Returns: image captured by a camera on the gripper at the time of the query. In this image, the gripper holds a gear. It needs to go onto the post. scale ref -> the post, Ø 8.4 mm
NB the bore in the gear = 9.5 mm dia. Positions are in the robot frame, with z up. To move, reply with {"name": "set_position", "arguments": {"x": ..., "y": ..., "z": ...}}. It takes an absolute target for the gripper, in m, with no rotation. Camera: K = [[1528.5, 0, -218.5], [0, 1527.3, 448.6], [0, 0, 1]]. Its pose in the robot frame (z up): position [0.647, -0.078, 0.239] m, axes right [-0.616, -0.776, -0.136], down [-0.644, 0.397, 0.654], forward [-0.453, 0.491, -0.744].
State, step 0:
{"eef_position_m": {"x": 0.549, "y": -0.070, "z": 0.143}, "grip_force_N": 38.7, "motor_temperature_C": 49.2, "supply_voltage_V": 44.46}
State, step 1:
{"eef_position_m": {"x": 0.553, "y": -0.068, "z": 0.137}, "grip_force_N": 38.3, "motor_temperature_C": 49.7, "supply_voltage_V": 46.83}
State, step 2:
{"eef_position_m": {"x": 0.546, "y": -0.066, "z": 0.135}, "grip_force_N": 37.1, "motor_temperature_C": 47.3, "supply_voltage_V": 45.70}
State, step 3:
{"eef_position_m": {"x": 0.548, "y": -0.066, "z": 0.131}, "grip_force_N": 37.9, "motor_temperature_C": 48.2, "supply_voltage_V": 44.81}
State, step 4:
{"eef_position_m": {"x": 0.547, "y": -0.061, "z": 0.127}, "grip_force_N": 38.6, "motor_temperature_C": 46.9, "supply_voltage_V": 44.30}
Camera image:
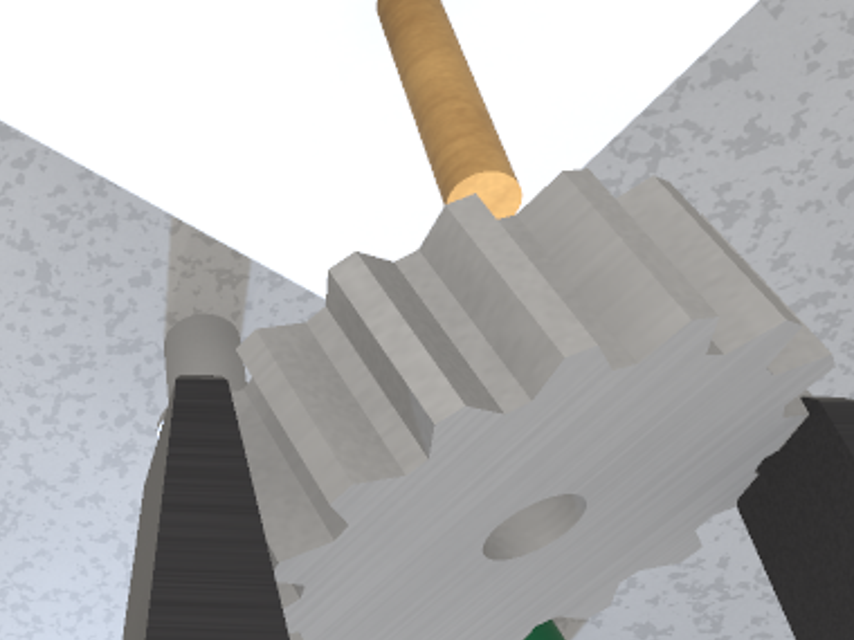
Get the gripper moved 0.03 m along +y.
{"name": "set_position", "arguments": {"x": 0.547, "y": -0.031, "z": 0.127}}

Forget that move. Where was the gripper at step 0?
{"x": 0.549, "y": -0.070, "z": 0.143}
